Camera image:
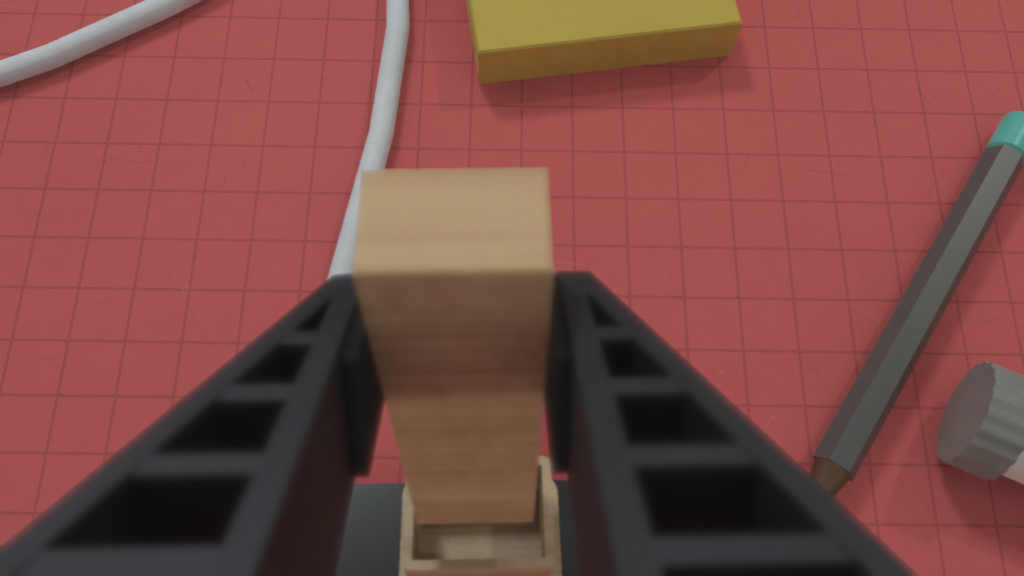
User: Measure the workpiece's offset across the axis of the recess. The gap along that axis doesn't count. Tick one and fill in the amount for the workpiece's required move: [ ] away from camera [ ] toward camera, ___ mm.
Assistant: Toward camera, 1.4 mm
